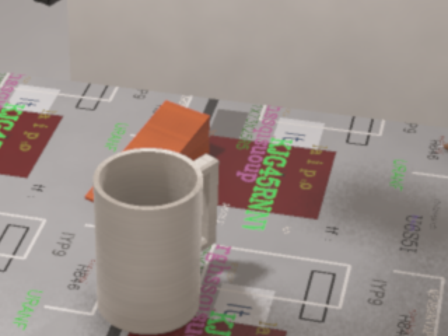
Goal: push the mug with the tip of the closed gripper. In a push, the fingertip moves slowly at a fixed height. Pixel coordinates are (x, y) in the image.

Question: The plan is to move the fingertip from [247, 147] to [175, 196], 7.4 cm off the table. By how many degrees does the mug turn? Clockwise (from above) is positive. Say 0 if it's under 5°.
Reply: 0
